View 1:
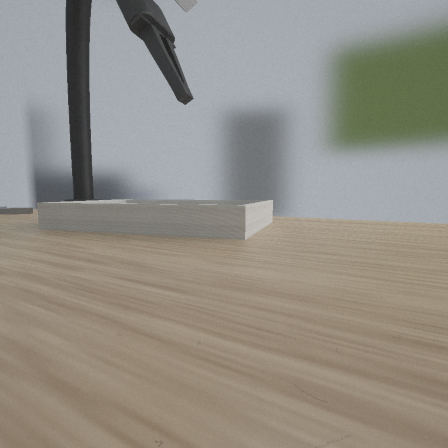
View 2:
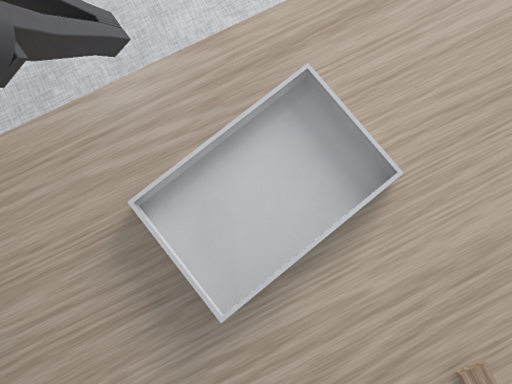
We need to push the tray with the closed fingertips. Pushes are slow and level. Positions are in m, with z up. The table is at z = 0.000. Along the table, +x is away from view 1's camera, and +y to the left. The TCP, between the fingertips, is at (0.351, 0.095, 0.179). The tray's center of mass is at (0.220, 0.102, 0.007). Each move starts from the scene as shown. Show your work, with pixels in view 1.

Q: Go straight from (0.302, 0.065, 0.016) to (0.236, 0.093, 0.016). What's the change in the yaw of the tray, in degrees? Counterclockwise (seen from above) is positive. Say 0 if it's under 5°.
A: Center of mass: (167, 218)
Path: (203, 207) to (177, 210)
Looking along the push, its line passes 0.002 m left of the center of mass.
That leaves almost no lever to turn it.
Answer: 0

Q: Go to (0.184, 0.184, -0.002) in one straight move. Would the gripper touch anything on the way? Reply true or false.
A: Path of the gripper's tip: (185, 99) to (79, 231)
Height above the table: 0.179 m to -0.002 m
After 0.250 m, a finger hits the tray at (89, 224).
Answer: true

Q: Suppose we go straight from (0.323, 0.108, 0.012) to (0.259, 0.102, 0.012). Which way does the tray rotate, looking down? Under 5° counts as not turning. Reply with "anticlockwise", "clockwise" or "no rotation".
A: Center of mass: (167, 218)
Path: (176, 209) to (172, 212)
Looking along the push, its line passes 0.003 m left of the center of mass.
That leaves almost no lever to turn it.
Answer: no rotation
